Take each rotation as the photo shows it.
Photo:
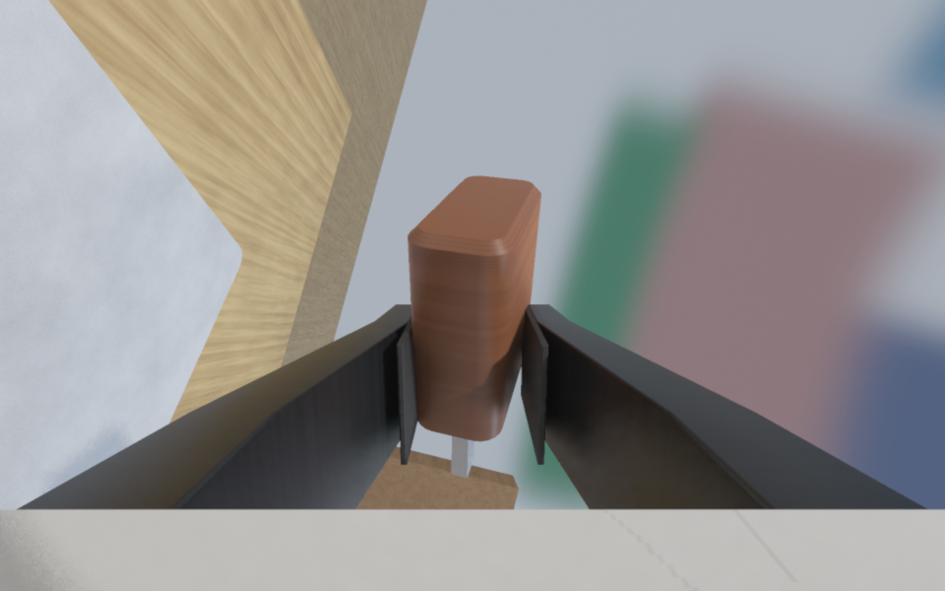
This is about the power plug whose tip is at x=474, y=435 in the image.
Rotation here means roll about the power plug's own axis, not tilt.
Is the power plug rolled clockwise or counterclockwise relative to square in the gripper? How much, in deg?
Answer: clockwise, 16°

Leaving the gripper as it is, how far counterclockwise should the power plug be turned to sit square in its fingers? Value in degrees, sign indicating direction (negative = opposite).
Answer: 16
